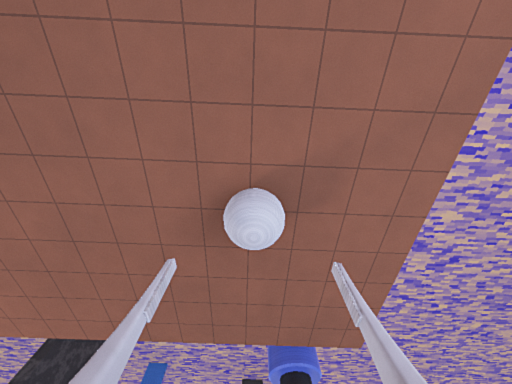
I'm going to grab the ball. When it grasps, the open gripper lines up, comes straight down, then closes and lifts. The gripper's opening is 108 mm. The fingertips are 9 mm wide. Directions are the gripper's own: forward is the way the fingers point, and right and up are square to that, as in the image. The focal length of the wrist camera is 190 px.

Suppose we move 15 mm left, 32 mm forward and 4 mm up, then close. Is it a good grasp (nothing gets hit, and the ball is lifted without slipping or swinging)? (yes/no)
no
